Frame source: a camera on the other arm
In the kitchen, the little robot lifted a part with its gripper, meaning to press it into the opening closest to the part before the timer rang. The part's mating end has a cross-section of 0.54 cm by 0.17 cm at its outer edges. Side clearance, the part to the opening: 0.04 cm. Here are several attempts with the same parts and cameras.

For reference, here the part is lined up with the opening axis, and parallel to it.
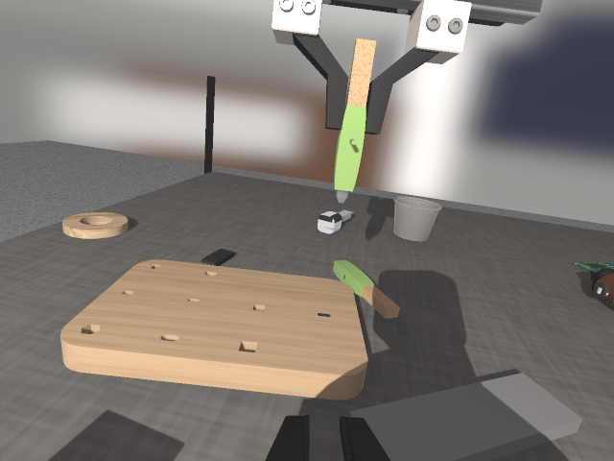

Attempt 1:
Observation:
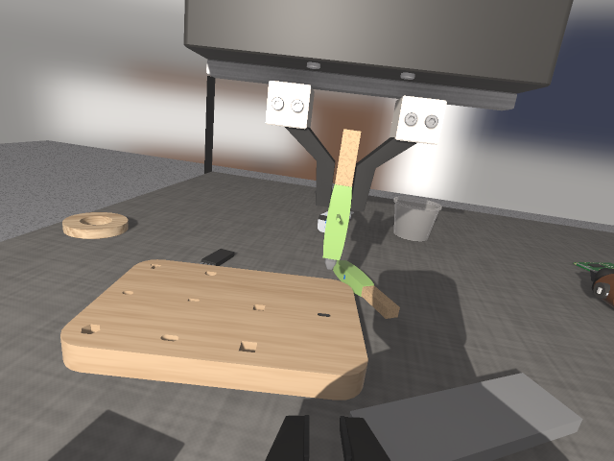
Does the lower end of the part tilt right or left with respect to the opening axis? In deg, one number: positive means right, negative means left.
-1
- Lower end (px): (329, 269)
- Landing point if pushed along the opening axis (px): (323, 311)
